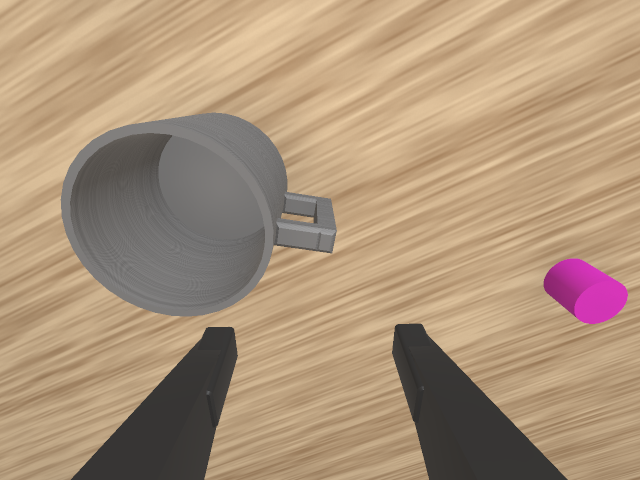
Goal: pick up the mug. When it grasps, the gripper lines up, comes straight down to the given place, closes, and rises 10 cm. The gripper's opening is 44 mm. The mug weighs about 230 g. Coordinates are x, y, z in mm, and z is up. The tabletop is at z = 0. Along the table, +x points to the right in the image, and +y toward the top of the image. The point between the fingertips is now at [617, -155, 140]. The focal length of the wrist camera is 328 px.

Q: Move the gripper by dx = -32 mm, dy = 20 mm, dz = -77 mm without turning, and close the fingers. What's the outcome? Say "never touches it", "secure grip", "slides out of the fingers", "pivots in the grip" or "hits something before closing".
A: secure grip

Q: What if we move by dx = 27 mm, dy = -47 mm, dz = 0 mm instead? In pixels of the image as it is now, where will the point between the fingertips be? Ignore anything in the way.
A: [393, 449]

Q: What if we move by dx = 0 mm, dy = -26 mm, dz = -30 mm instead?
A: [314, 340]
